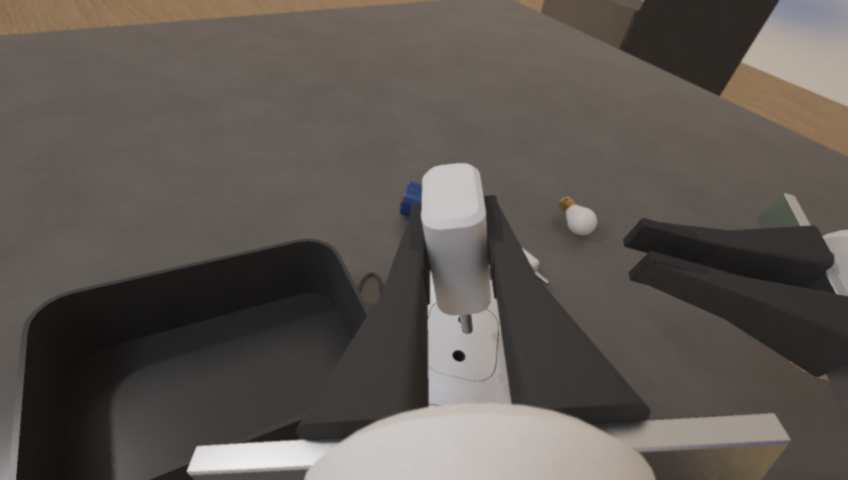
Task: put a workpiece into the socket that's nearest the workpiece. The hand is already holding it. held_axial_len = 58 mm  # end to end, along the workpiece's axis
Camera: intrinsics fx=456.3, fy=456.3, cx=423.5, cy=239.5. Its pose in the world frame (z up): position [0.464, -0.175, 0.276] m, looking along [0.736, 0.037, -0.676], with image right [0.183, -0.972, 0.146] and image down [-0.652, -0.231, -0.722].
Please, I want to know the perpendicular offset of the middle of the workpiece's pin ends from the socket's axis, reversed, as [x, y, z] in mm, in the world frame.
[2.8, -2.2, 0.0]
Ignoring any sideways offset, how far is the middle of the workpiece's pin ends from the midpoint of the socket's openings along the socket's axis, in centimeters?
2.07 cm
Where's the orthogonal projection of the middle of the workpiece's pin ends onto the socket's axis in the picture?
(472, 307)
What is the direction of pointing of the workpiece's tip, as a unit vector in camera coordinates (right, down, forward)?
[0.14, 0.76, 0.63]
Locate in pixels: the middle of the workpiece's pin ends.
(465, 311)
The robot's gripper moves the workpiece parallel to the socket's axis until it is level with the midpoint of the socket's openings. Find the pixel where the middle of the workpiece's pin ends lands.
(455, 341)
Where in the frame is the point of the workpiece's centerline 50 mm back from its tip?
(453, 209)
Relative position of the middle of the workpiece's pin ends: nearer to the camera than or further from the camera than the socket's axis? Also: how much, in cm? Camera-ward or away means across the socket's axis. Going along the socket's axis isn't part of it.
nearer, 0.31 cm
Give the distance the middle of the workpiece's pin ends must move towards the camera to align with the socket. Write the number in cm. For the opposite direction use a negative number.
-0.31
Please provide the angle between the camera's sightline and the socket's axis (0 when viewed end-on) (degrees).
37 degrees
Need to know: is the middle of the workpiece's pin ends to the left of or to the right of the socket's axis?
left
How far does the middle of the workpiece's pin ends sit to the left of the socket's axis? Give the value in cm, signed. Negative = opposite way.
0.18
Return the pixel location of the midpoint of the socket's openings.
(461, 337)
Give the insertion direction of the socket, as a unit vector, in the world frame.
[0.00, 0.00, -1.00]
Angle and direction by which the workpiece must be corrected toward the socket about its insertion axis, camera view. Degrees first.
10° clockwise
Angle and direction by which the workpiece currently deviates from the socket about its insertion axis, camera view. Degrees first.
10° counterclockwise
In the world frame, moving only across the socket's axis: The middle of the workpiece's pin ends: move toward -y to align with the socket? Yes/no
yes
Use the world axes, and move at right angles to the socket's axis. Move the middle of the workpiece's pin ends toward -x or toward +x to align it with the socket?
+x
